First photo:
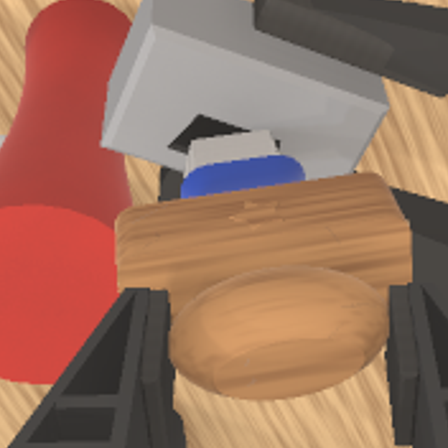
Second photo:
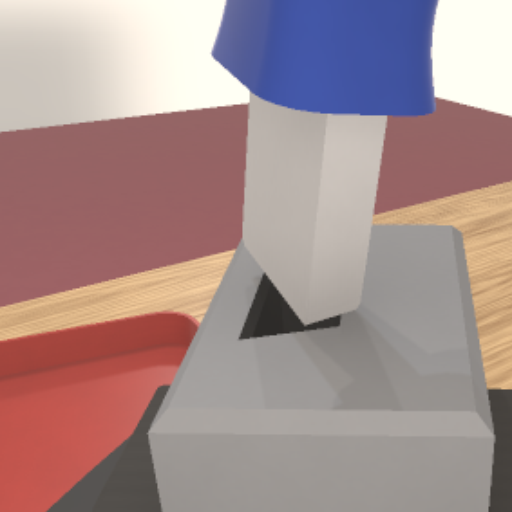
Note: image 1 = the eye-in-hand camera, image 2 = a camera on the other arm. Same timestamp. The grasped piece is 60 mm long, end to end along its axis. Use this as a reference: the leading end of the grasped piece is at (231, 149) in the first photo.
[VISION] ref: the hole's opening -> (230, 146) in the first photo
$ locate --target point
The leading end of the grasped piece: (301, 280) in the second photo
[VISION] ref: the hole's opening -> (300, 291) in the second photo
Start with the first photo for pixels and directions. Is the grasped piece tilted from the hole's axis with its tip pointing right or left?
left

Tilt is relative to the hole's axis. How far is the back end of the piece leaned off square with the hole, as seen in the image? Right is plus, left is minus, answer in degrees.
5°

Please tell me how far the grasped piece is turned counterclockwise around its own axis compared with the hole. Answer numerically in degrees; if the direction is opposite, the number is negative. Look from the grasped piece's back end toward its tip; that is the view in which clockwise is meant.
27

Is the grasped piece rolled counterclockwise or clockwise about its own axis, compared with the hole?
counterclockwise

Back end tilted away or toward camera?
toward

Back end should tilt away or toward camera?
away
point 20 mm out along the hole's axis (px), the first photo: (234, 217)
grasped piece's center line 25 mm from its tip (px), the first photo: (251, 224)
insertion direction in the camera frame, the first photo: [-0.07, -0.53, 0.84]
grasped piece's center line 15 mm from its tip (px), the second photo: (317, 119)
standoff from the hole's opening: 1.1 mm
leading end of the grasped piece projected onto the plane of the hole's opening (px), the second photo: (301, 291)
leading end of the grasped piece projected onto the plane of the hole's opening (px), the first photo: (231, 146)
